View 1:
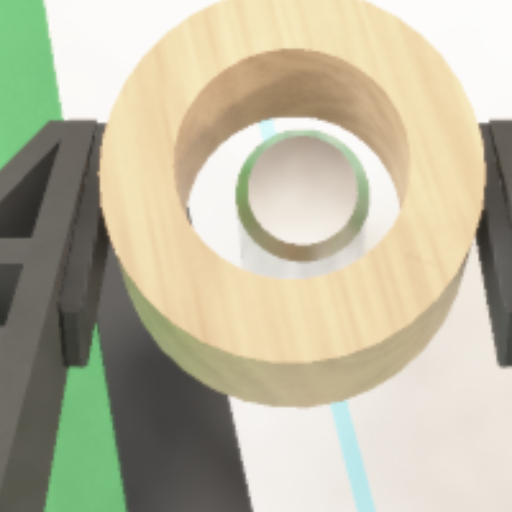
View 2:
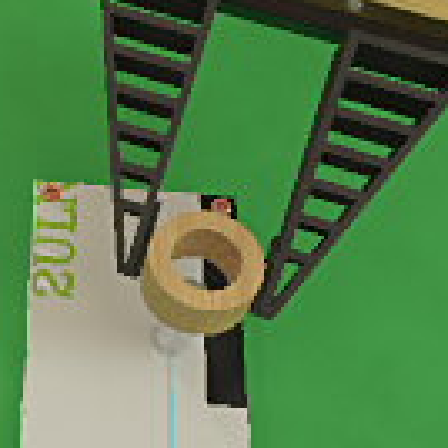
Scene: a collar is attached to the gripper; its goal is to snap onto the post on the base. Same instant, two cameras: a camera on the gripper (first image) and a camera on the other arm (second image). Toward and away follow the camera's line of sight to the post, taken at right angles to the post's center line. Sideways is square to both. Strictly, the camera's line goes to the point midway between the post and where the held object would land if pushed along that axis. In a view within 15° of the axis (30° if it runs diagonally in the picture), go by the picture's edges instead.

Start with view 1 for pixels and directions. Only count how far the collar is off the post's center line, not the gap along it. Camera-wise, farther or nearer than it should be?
Nearer
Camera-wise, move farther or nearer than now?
Farther
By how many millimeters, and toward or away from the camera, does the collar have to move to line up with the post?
3.0 mm away from the camera.
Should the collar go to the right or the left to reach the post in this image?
The right
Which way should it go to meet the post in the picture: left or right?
Right
